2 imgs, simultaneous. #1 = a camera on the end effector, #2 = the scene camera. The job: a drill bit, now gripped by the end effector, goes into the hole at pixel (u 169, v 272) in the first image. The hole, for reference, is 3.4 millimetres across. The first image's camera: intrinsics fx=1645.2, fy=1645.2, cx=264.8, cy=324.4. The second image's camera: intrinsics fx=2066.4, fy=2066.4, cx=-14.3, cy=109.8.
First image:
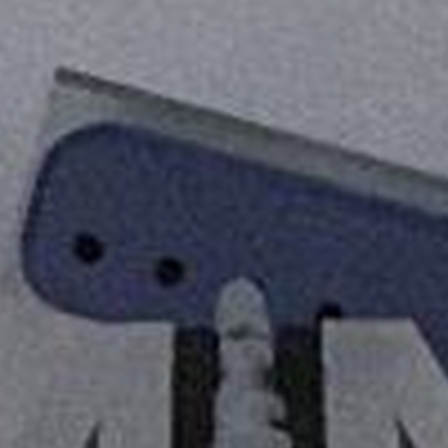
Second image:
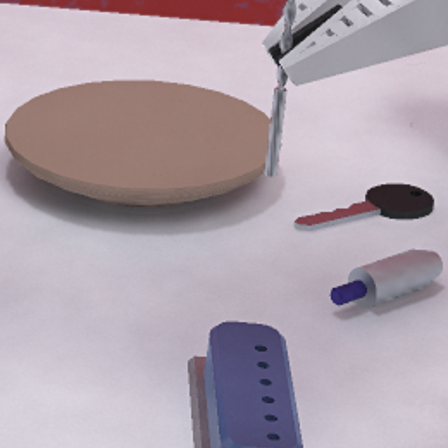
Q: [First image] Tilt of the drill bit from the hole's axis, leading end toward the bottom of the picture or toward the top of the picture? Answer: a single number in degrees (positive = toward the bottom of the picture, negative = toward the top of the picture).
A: 1
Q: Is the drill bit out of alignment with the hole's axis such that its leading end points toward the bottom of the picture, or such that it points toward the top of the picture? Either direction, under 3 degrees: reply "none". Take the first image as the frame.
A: none
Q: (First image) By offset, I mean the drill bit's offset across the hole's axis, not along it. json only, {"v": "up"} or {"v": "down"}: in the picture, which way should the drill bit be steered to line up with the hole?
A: {"v": "down"}
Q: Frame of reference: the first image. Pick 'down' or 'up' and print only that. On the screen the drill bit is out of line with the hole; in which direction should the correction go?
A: down
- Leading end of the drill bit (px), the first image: [240, 302]
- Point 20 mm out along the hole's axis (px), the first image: [159, 298]
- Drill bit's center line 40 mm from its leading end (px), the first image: [249, 412]
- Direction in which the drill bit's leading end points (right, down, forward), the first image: [-0.02, -0.14, 0.99]
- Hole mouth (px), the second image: [270, 418]
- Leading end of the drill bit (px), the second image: [270, 174]
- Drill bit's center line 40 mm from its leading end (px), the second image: [288, 22]
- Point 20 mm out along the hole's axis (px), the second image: [281, 350]
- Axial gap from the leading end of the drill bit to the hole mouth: 65.5 mm
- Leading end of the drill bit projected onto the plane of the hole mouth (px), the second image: [237, 403]
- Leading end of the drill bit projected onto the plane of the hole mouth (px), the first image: [241, 213]
